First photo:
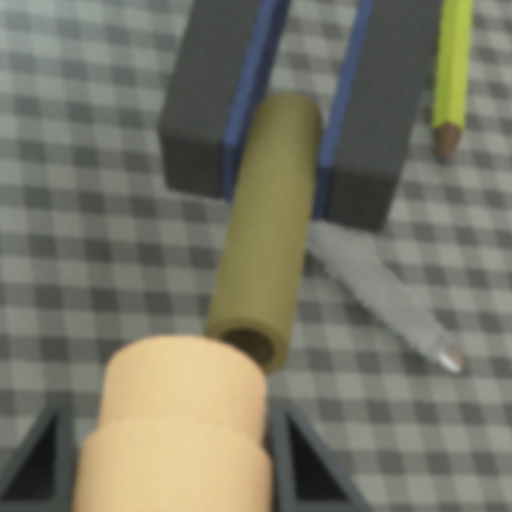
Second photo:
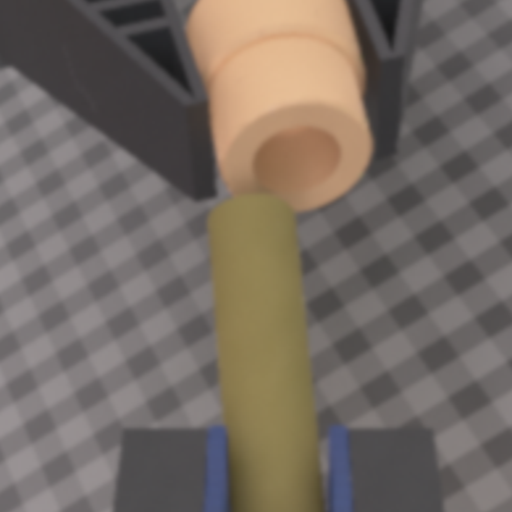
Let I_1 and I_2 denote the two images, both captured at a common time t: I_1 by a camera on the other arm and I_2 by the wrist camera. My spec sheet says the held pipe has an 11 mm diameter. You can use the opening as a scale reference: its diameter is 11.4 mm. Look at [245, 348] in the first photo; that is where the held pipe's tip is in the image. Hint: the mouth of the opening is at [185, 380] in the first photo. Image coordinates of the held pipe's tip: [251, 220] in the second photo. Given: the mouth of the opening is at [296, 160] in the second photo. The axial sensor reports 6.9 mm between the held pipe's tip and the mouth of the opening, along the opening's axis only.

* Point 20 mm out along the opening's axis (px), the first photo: [200, 251]
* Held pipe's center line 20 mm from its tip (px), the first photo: [265, 243]
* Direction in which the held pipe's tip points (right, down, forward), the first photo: [-0.21, 0.78, -0.59]
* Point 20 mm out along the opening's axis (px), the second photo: [325, 282]
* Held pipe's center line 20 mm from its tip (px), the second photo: [264, 362]
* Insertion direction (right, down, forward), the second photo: [-0.16, -0.86, 0.49]
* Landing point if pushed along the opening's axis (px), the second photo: [243, 179]
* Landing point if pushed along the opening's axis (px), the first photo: [241, 395]
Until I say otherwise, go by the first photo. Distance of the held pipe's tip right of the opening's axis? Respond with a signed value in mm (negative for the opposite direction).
+6.9
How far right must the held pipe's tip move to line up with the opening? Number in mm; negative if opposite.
-6.9
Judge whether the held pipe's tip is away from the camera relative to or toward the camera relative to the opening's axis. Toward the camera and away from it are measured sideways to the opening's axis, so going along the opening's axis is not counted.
Away
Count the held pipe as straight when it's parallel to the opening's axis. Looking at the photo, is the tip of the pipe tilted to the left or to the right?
To the left.
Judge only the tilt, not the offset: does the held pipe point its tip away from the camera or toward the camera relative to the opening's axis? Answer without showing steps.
Toward
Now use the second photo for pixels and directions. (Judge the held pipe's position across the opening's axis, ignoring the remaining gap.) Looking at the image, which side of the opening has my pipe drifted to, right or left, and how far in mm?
Left, 7.1 mm
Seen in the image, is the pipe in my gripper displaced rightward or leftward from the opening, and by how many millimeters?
Leftward, 7.1 mm
